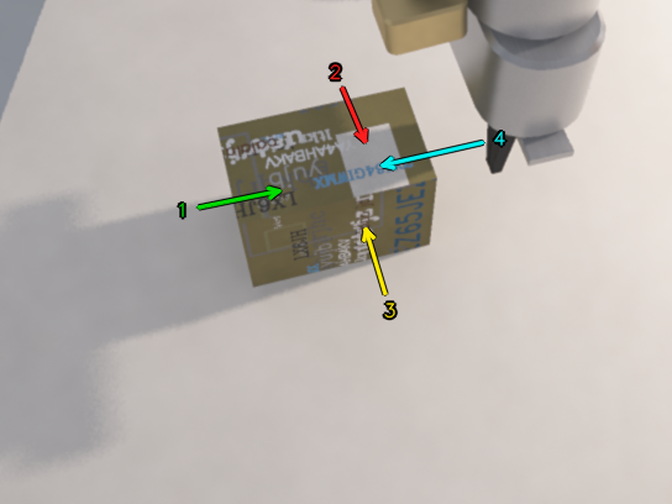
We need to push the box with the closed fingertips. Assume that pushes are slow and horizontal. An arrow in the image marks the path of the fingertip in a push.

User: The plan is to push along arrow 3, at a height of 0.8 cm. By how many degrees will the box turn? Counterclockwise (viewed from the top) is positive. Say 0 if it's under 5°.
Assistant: 19
